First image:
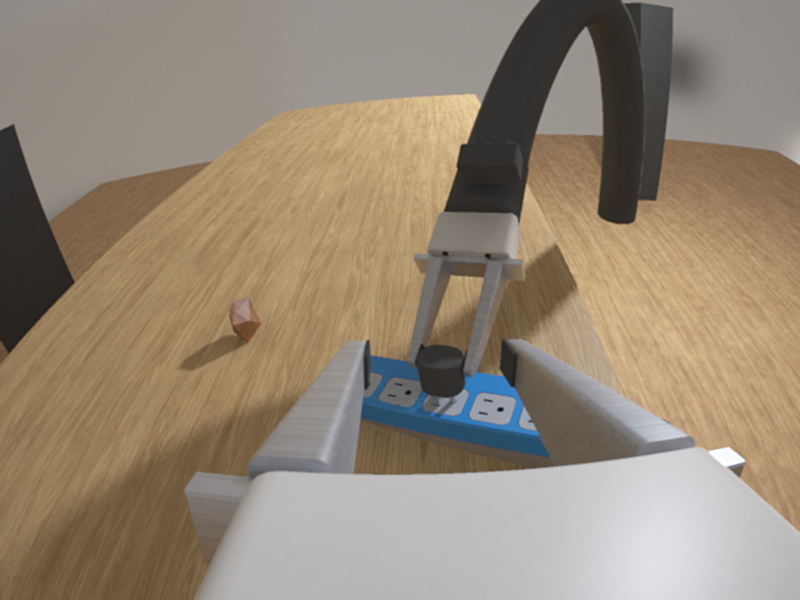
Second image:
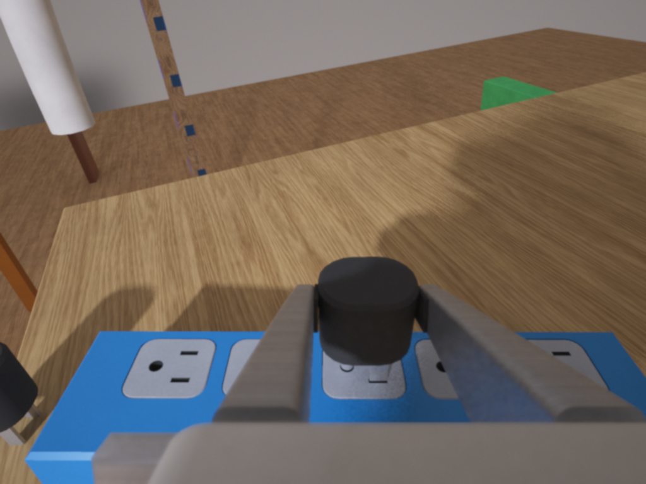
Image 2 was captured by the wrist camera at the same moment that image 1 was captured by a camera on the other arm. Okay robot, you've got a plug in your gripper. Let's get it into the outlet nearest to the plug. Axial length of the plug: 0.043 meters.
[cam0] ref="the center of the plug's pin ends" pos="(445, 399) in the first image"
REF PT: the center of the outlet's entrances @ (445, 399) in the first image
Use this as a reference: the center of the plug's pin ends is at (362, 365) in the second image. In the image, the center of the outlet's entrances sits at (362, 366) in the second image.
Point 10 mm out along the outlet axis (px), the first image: (444, 390)
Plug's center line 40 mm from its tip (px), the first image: (439, 359)
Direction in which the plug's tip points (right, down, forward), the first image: [0.17, 0.83, 0.52]
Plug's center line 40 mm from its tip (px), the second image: (367, 285)
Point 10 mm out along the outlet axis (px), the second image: (363, 348)
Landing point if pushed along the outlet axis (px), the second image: (362, 366)
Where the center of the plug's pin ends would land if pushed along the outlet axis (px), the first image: (445, 399)
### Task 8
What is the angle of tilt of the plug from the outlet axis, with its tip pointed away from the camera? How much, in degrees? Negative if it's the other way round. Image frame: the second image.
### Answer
+0.6
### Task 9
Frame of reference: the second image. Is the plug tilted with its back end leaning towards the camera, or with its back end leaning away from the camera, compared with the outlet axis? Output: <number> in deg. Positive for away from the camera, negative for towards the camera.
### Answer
-0.6
